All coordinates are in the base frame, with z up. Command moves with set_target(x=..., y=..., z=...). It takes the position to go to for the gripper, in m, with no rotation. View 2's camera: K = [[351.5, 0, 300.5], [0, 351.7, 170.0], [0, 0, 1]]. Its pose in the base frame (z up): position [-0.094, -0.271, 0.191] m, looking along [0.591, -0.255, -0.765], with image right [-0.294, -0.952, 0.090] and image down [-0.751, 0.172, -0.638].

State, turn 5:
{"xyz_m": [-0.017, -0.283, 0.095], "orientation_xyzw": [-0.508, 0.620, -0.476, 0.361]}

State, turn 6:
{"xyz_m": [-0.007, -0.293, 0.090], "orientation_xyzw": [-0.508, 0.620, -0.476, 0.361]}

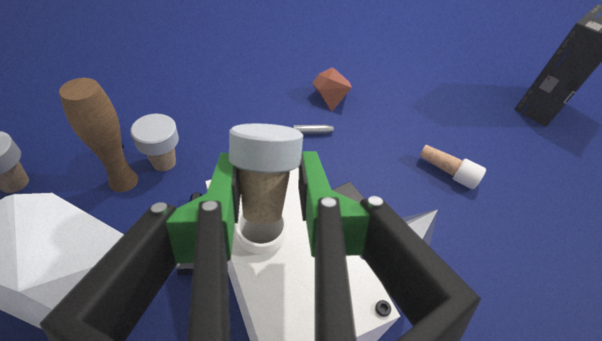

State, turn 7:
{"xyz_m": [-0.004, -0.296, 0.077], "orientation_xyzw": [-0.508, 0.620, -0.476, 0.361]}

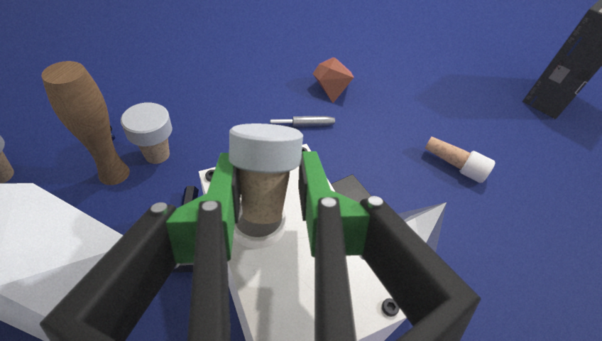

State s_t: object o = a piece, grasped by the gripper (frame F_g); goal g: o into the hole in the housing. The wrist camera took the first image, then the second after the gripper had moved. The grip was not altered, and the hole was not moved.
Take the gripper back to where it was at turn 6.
set_target(x=-0.007, y=-0.293, z=0.090)
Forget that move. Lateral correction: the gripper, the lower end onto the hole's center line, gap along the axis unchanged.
set_target(x=0.000, y=-0.295, z=0.077)
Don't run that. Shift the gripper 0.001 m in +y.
set_target(x=-0.004, y=-0.295, z=0.077)
